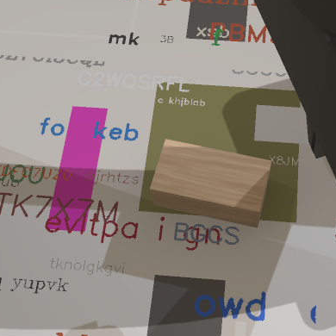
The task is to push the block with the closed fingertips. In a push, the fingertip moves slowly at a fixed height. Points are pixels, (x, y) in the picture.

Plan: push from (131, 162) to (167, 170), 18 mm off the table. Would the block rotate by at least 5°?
No
